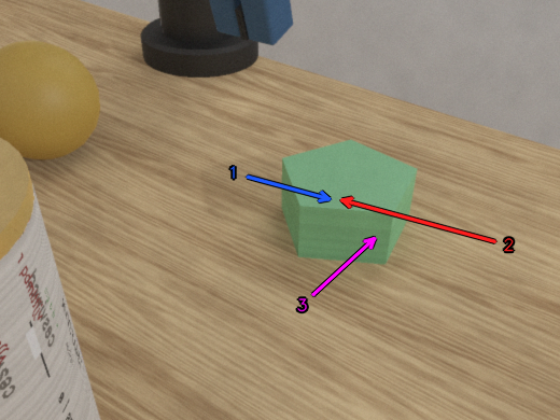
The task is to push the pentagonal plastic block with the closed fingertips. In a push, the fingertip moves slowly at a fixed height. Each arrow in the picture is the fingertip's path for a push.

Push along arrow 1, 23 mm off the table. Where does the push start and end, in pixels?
From (247, 176) to (328, 198)

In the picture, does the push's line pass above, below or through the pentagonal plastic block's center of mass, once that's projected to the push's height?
Below it

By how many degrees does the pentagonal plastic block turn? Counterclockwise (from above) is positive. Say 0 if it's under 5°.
26
